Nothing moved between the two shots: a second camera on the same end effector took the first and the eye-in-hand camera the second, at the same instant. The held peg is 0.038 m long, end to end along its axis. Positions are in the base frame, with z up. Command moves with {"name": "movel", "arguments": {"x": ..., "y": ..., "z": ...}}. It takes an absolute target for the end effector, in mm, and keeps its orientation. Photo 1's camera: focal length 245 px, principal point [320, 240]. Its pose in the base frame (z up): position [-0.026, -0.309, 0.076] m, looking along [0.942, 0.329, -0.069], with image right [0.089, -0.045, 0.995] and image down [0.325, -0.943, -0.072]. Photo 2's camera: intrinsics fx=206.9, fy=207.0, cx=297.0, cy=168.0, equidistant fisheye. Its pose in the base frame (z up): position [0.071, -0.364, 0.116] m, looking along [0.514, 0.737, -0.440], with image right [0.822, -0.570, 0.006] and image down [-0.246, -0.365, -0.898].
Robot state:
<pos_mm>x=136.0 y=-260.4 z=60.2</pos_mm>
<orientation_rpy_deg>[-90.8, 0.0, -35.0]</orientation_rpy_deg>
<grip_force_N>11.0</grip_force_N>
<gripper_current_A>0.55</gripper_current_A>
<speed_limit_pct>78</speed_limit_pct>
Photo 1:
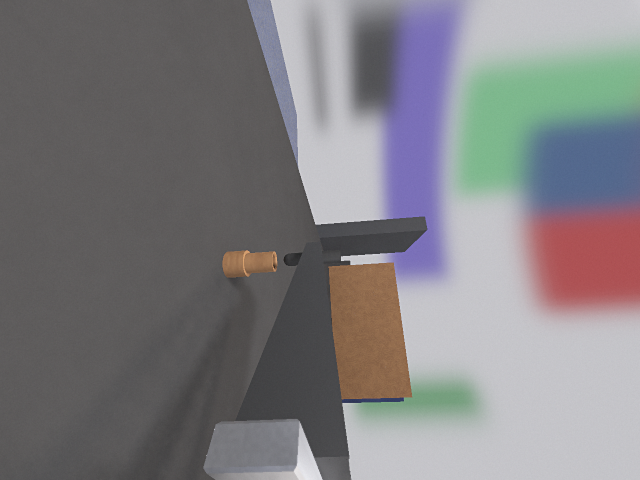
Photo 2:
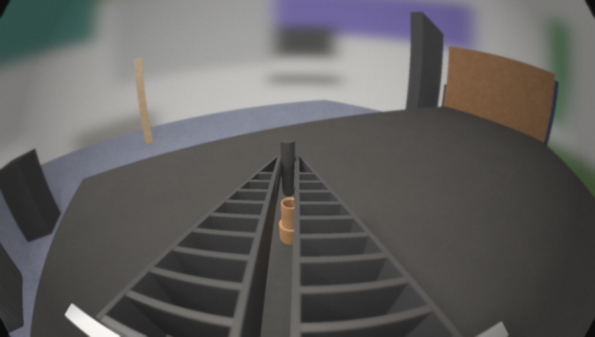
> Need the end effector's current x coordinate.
136.0 mm
